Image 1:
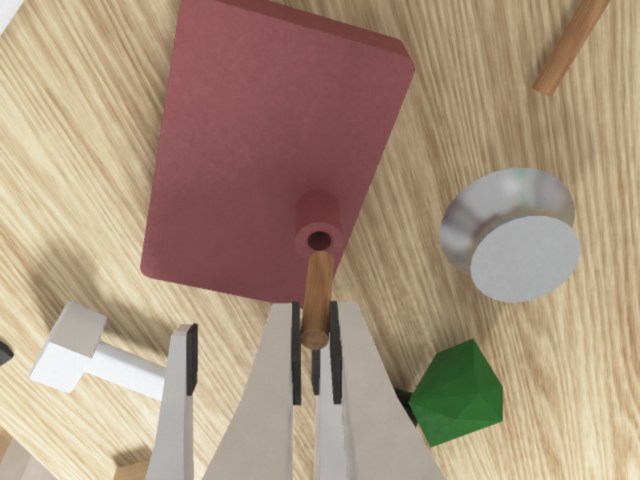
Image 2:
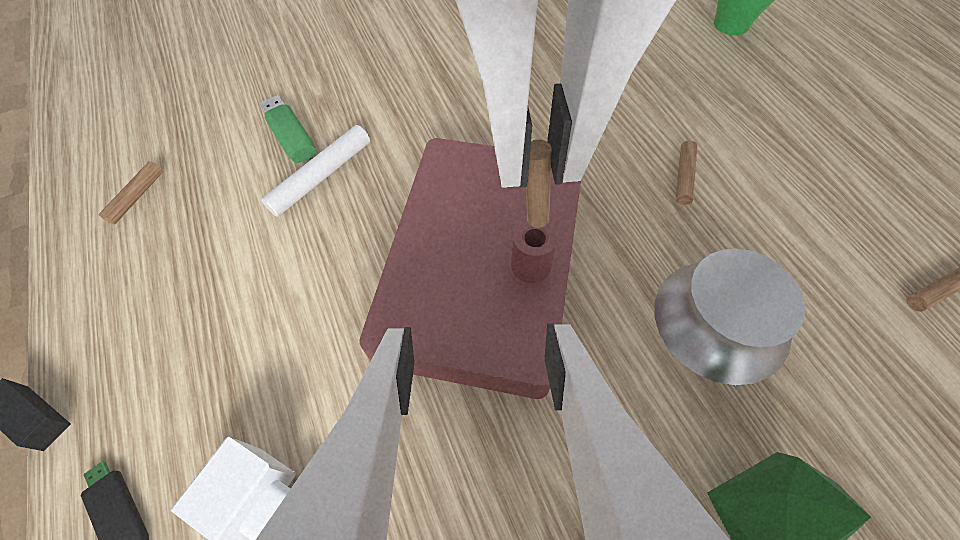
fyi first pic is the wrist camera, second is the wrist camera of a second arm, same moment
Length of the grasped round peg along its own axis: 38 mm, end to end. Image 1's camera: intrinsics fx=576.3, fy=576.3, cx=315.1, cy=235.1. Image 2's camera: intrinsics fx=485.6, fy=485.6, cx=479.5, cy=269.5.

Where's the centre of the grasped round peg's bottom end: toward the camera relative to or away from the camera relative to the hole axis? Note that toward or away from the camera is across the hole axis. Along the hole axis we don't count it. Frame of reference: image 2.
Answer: Away

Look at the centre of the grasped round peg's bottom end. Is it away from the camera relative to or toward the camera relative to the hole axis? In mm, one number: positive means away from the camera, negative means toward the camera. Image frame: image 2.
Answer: +0.7

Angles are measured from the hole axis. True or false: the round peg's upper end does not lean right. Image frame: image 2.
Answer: true

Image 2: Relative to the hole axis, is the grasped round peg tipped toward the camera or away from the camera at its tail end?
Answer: Toward

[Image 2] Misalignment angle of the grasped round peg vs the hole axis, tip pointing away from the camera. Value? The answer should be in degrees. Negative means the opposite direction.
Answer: +1.5
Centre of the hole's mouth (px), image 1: x=319, y=242
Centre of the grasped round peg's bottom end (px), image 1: x=321, y=260
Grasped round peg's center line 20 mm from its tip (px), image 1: x=317, y=299
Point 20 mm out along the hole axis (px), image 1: x=321, y=277
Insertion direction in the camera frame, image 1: [-0.03, -0.57, 0.82]
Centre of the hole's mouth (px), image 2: x=535, y=236
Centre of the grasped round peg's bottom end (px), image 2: x=538, y=218
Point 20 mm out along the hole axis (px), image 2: x=539, y=206
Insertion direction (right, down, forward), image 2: [0.02, 0.48, 0.88]
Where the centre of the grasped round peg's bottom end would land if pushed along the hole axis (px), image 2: x=535, y=235
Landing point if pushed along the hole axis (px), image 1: x=320, y=241
